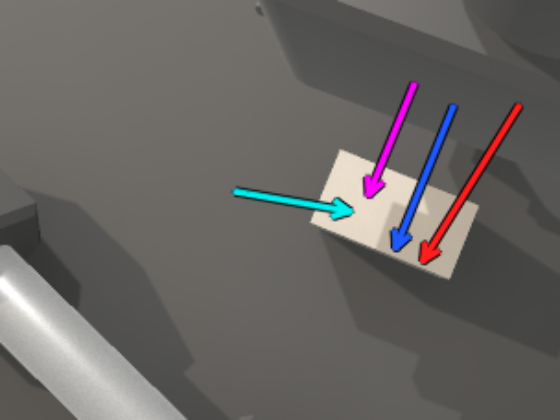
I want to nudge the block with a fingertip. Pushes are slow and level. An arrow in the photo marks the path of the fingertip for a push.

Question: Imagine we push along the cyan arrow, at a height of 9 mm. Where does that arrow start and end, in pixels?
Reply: From (235, 191) to (349, 211)

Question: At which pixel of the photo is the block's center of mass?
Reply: (393, 217)

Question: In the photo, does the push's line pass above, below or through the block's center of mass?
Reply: Through it

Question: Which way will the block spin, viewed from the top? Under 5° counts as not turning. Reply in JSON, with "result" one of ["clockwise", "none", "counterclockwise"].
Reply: {"result": "none"}
